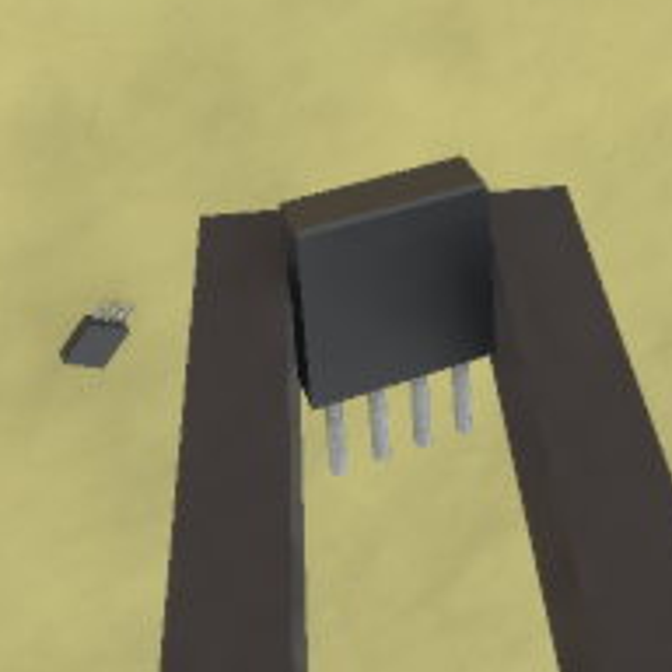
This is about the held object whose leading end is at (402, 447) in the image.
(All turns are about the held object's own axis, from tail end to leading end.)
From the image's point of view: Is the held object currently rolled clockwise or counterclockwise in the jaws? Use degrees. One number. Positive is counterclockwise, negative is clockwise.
16
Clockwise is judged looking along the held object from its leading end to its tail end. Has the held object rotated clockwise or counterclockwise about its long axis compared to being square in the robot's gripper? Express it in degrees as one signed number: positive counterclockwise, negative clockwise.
-16
